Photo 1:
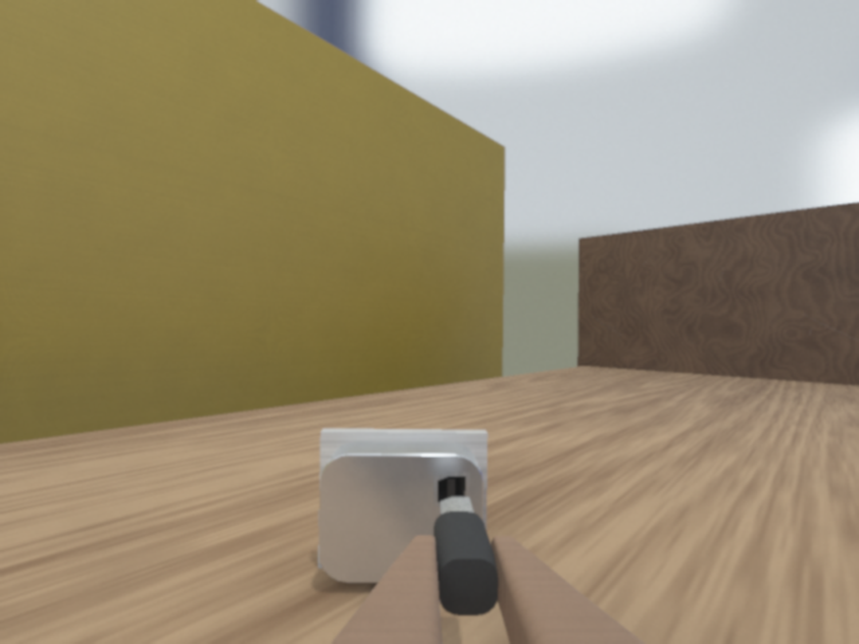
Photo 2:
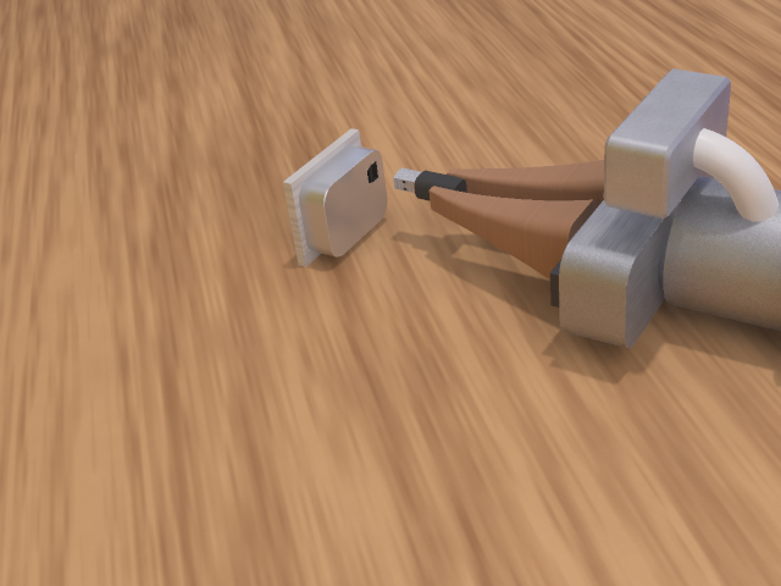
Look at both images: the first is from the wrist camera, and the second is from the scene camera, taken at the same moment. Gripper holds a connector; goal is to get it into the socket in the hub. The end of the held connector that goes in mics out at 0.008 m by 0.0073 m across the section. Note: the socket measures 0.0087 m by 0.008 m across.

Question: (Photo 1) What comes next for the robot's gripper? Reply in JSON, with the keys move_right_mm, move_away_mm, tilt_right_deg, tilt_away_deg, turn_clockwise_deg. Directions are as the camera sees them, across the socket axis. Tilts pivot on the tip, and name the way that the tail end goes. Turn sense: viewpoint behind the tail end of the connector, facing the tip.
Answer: {"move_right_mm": 0.2, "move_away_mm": -0.2, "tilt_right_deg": 0, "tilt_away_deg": 0, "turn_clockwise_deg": 0}
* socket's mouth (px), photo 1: (451, 491)
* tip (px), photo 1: (454, 512)
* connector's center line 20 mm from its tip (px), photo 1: (462, 553)
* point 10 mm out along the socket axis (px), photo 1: (454, 505)
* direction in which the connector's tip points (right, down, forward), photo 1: [-0.02, 0.01, 1.00]
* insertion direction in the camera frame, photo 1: [-0.02, 0.01, 1.00]
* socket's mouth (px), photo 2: (372, 173)
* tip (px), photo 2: (397, 179)
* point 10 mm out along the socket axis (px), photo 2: (391, 177)
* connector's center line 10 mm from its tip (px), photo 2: (417, 183)
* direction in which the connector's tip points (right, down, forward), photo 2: [-0.84, -0.23, 0.48]
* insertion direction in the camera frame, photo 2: [-0.84, -0.23, 0.49]
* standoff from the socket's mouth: 13.6 mm
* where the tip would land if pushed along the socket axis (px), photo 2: (372, 173)
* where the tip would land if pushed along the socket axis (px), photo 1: (450, 492)
